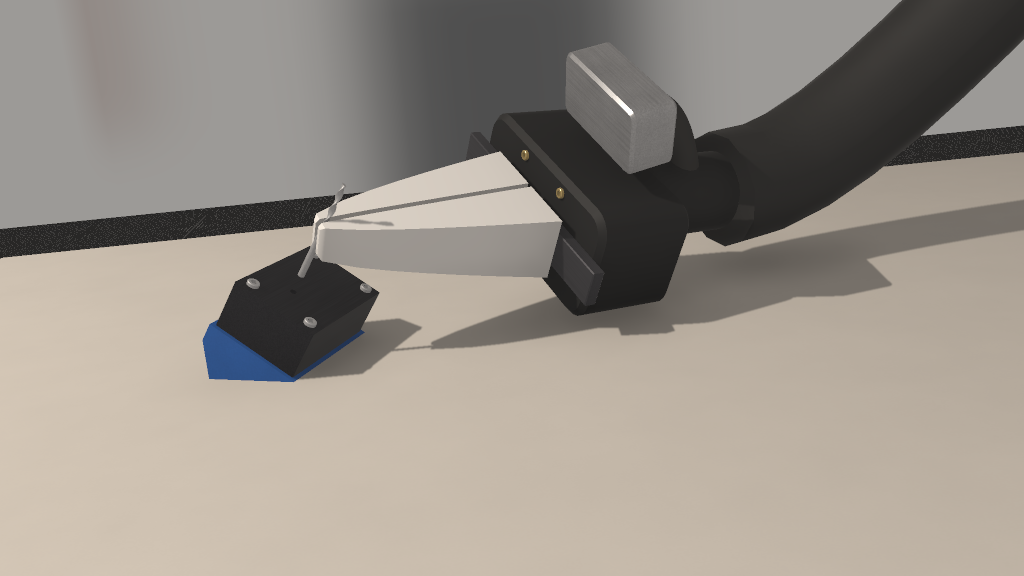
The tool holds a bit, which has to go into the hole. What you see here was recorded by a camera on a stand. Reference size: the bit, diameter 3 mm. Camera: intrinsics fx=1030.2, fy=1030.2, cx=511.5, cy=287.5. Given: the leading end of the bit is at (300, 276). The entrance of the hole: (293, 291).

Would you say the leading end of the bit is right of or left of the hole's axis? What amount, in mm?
0 mm

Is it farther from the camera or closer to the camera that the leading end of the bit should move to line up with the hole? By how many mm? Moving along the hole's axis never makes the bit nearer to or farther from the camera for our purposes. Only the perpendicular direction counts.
0 mm

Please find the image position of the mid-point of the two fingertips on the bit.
(315, 237)

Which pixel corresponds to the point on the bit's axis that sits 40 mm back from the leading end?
(336, 199)

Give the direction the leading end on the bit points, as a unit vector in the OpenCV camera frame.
[-0.46, 0.79, 0.40]

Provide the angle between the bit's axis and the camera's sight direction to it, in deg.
62°

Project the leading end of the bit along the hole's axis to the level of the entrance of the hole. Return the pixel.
(293, 291)

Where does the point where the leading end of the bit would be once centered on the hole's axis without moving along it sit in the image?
(300, 276)
